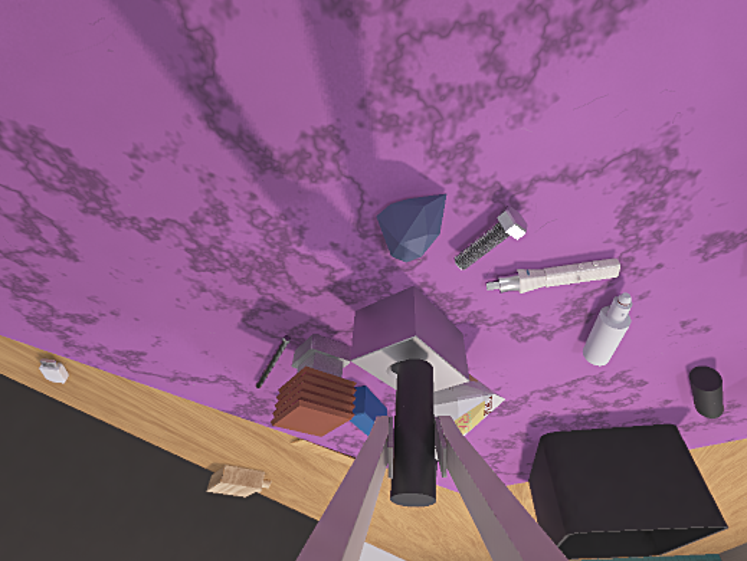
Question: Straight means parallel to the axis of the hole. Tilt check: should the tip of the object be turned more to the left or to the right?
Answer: left

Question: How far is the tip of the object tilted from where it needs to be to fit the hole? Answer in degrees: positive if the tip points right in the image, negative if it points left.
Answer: +3°

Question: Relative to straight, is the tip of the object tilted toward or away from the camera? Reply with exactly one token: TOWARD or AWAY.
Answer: AWAY

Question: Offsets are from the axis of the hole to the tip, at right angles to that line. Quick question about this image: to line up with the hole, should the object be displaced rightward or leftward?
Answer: It should be displaced leftward.

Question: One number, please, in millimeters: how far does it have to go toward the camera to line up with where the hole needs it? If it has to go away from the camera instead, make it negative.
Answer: -11.4 mm

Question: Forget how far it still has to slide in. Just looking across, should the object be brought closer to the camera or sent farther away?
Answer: farther away
